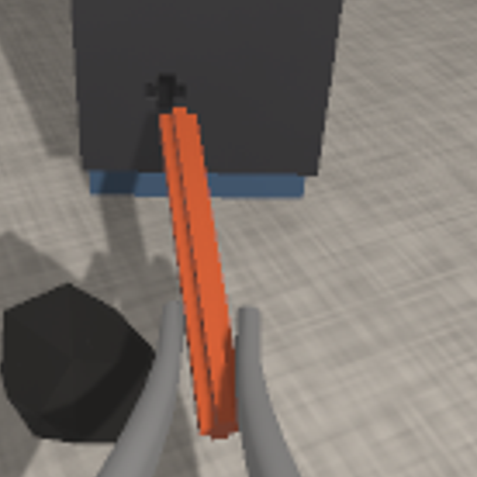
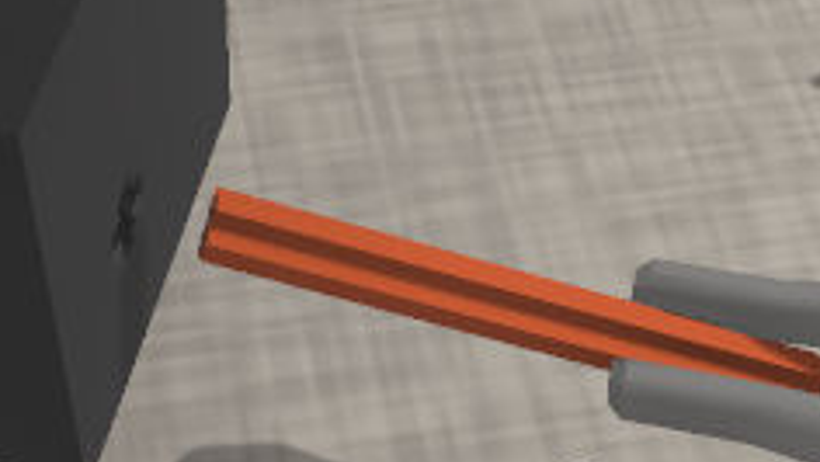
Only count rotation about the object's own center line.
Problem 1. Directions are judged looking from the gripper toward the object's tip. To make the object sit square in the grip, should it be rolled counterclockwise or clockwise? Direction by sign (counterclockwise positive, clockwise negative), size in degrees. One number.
6.1

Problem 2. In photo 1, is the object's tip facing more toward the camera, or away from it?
away
